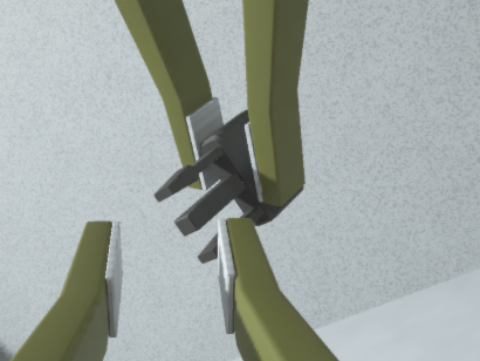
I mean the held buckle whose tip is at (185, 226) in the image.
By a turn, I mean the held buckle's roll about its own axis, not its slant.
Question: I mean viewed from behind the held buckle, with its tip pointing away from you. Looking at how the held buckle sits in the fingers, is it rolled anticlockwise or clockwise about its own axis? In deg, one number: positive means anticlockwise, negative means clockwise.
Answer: -31

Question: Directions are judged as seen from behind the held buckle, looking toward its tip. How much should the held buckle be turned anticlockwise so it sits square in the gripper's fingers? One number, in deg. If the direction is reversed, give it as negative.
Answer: 31
